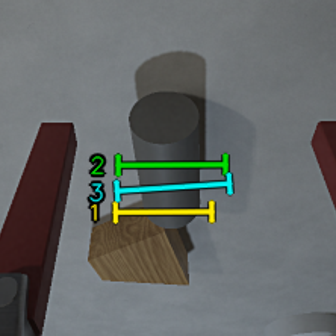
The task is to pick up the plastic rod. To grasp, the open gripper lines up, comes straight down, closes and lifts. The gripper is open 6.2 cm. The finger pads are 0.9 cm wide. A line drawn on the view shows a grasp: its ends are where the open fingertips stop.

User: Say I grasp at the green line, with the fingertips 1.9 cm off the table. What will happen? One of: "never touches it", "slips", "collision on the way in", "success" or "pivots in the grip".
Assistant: success
